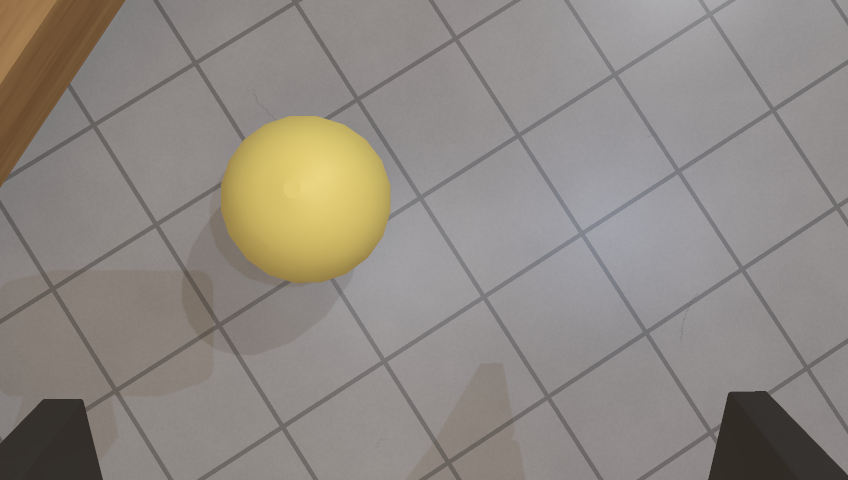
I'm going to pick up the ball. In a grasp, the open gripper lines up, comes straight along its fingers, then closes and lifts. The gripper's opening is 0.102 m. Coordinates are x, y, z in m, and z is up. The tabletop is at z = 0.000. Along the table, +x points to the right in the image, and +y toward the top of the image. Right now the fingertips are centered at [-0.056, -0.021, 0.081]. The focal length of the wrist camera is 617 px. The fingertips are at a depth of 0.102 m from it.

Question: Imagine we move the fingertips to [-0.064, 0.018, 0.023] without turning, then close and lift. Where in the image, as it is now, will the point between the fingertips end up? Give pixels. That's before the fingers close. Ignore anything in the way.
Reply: [380, 235]

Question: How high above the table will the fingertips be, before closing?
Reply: 0.023 m

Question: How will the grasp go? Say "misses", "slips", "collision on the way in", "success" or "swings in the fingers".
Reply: success
